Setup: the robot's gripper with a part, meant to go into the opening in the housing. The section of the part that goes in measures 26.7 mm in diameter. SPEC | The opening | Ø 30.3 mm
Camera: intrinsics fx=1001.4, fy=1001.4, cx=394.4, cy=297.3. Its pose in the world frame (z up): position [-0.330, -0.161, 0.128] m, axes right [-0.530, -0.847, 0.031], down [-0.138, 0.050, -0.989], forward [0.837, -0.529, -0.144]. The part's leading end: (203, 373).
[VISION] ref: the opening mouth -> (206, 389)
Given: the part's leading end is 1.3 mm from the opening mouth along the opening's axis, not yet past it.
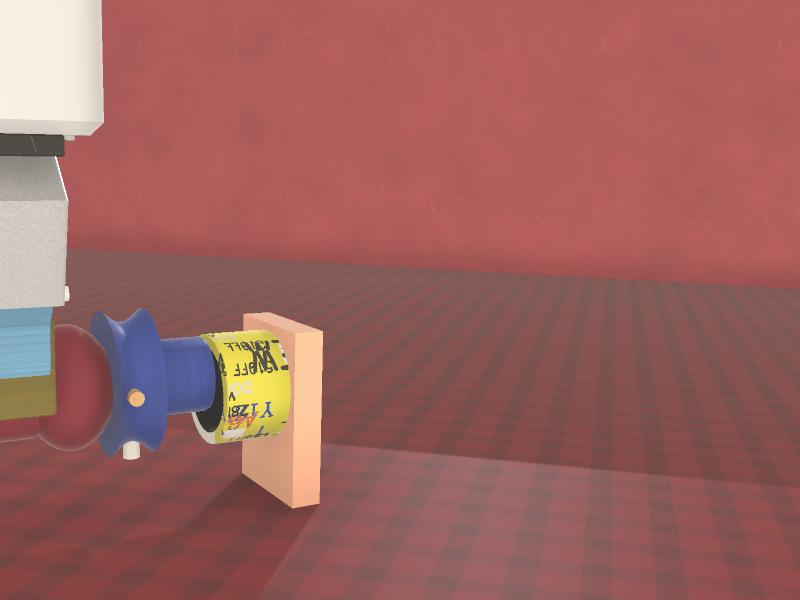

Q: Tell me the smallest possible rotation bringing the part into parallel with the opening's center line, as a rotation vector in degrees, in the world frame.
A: [1, 0, 3]
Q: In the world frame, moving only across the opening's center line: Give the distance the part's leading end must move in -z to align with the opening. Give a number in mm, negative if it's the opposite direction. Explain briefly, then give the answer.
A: Move down in the image ≈ 5.8 mm, along [-0.24, 0.00, -0.97]
Move away from the camera ≈ 1.9 mm, along [0.97, 0.00, -0.24]
z: 5.8 × -0.97 + 1.9 × -0.24 = -6.1 mm
So: 6.1
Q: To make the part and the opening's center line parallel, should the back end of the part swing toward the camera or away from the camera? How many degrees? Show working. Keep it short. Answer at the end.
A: Tip at (203, 373)
30 mm back along its center line: (119, 381)
If it were straight, that would be at (120, 381)
The difference has a component of 1.3 px away from the camera
At about 0.85 px/mm, that's 1.3 / 0.85 = 1.5 mm
Its back end leans asin(1.5 / 30) = 3° that way, so its tip points toward the camera
So: Toward, 3°
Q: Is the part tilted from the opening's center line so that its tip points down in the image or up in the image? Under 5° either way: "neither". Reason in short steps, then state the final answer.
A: Tip at (203, 373)
30 mm back along its center line: (119, 381)
If it were straight, that would be at (120, 381)
The difference has a component of 0.8 px down in the image
At about 2.91 px/mm, that's 0.8 / 2.91 = 0.3 mm
Its back end leans asin(0.3 / 30) = 1° that way, so its tip points up in the image
So: neither
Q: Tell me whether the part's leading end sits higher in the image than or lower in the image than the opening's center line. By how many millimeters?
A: Higher, 5.8 mm
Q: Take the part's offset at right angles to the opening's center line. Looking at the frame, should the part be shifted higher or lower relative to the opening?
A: Lower
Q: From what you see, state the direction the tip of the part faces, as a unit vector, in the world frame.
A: [-0.05, -1.00, 0.02]
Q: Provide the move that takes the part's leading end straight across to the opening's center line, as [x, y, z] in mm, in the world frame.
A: [0.4, 0.0, -6.1]
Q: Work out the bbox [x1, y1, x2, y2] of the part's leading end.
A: [192, 338, 215, 408]
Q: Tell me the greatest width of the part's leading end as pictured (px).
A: 70 px
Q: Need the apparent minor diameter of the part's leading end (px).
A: 22 px
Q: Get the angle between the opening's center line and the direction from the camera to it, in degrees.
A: 69°
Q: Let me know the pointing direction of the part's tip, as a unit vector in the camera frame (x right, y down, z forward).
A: [0.87, -0.06, 0.49]
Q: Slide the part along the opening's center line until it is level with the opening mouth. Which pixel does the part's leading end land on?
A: (207, 372)
